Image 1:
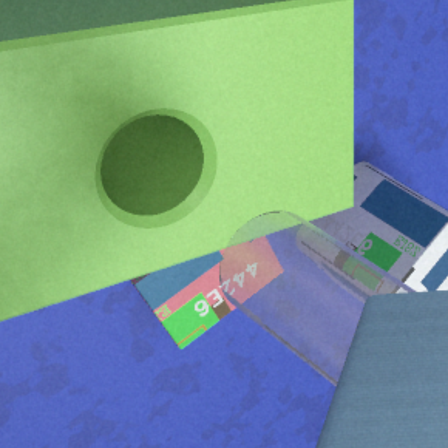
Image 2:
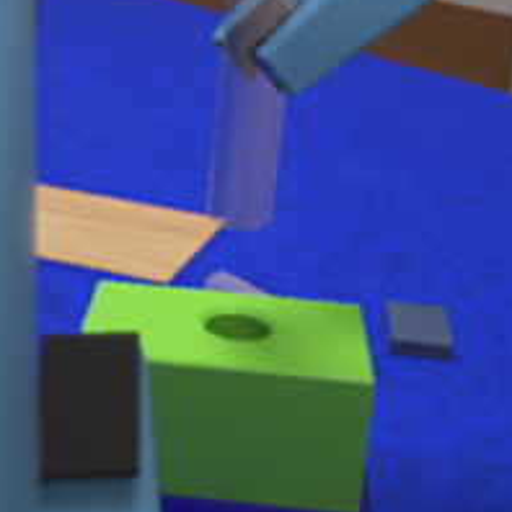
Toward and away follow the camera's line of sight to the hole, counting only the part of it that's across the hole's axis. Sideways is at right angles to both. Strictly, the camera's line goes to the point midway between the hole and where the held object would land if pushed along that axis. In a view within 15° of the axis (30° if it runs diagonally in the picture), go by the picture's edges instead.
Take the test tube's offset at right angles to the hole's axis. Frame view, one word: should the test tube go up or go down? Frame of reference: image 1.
up
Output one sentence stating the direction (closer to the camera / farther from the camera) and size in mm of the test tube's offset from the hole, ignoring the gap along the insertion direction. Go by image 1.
The test tube is 4.1 mm farther from the camera.
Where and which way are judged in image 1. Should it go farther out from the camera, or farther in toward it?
Farther in toward the camera, 4.1 mm.
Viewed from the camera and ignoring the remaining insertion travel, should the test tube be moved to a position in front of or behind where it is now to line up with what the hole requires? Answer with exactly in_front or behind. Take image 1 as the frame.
in_front
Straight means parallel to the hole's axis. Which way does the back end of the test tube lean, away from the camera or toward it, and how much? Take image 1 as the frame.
Toward the camera, 3 degrees.
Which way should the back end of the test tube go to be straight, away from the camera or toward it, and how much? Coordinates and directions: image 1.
Away from the camera, 3 degrees.
